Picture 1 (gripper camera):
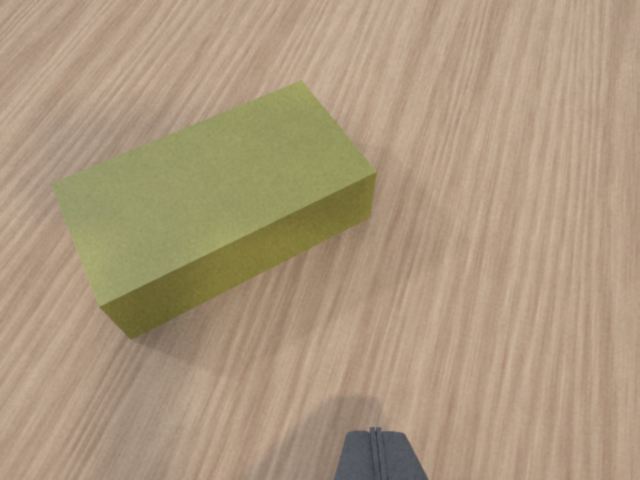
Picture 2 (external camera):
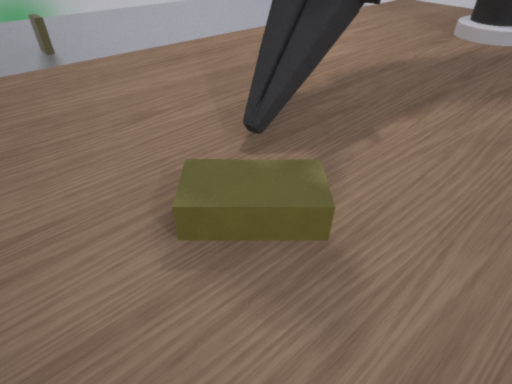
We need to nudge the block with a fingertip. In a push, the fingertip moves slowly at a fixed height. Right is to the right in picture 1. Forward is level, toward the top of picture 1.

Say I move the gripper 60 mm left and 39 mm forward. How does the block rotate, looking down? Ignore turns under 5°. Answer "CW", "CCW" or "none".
CW

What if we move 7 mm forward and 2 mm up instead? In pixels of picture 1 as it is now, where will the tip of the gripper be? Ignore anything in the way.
(373, 409)
